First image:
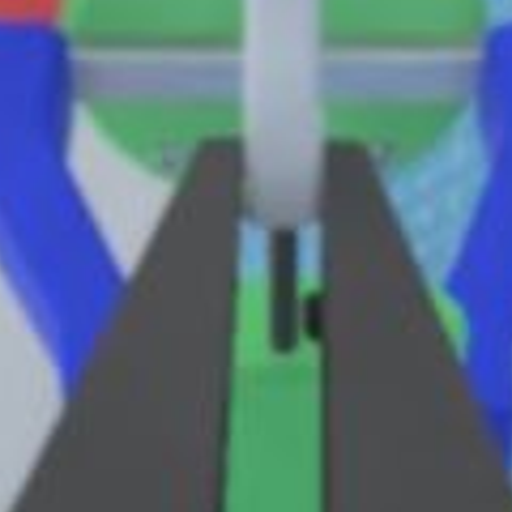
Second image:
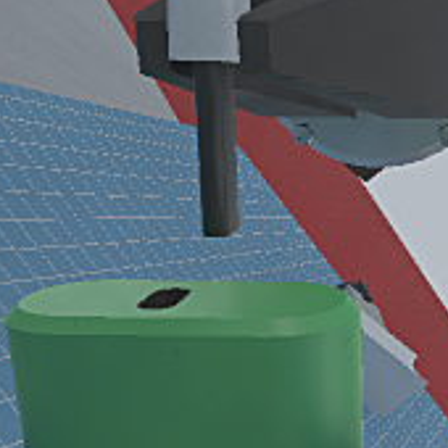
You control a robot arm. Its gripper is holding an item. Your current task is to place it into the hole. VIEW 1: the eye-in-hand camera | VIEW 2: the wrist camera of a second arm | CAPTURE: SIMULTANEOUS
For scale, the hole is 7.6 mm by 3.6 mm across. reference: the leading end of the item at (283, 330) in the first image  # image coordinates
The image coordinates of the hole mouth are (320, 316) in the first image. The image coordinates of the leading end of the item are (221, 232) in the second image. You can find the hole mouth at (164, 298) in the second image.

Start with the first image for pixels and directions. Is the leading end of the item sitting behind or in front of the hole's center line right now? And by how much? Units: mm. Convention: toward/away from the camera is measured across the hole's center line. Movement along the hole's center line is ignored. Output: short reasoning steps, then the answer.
The first image: tip at (283, 330), hole at (320, 316)
The second image: tip at (221, 232), hole at (164, 298)
Let g be the gap along the axis, d the offset away from the first image's camera, and s the offset to the right in the first image
s ≈ -3.6 mm
In the first image it looks -1.4 mm out along the axis: 0.73 g + 0.68 d + 0.01 s = -1.4
In the second image it looks 6.5 mm out along the axis: 0.96 g - 0.25 d + 0.1 s = 6.5
Solving: g = 5.2 mm, d = -7.6 mm
Answer: 7.6 mm in front
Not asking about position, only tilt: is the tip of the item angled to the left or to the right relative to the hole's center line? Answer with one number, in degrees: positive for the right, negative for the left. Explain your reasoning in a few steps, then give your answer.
Tip at (283, 330)
30 mm back along its center line: (282, 74)
If it were straight, that would be at (287, 67)
The difference has a component of 4.9 px to the left
At about 12.03 px/mm, that's 4.9 / 12.03 = 0.4 mm
Its back end leans asin(0.4 / 30) = 1° that way, so its tip points to the right
Answer: 1
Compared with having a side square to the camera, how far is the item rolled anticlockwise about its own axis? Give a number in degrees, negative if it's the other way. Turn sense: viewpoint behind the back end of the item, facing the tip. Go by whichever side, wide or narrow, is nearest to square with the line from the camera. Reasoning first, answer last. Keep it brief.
Across its tip, its midline runs from (268, 330) to (297, 329)
Square to the camera, that would run from (268, 330) to (297, 330)
So it's rolled about 2° anticlockwise
Answer: 2
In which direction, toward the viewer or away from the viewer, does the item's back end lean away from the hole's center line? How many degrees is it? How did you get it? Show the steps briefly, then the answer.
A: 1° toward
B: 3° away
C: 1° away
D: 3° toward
If it were straight, the item would be seen about 47° from end-on
It's seen about 44° from end-on
Its back end leans 47 - 44 = 3° toward the viewer, so its tip points away from the viewer
Answer: D
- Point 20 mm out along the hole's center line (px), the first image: (325, 159)
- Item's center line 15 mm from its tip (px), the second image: (214, 86)
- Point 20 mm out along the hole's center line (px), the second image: (144, 90)
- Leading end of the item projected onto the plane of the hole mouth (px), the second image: (224, 279)
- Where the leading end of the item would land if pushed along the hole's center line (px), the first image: (282, 369)
